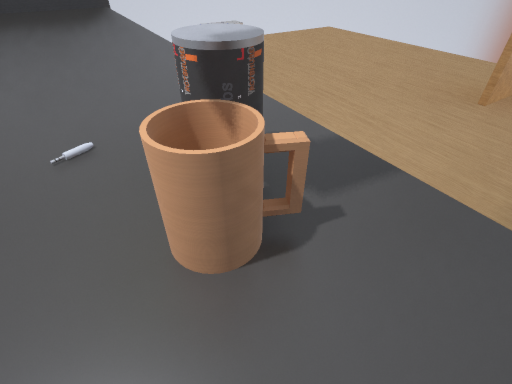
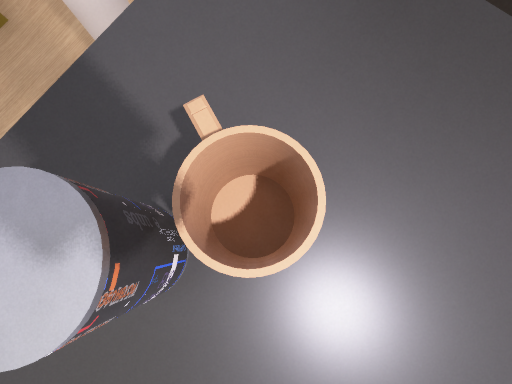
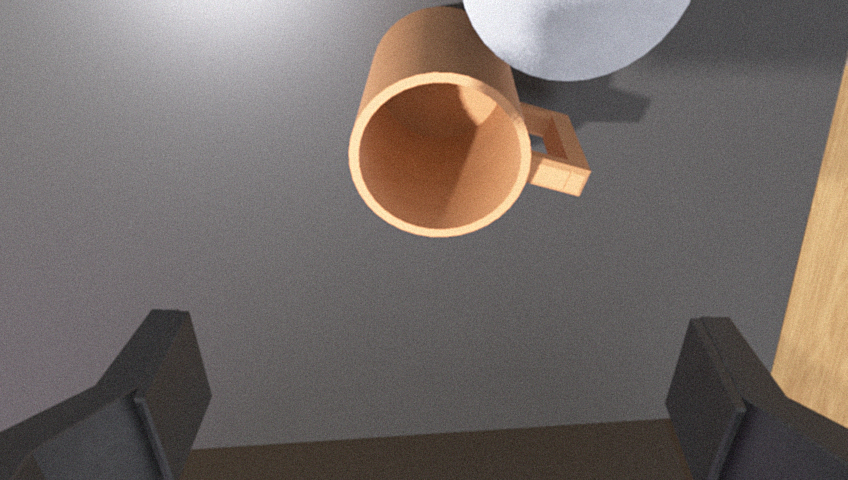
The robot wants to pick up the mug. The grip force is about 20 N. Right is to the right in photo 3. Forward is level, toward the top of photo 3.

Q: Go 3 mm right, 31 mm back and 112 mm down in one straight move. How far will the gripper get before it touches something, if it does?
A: All the way
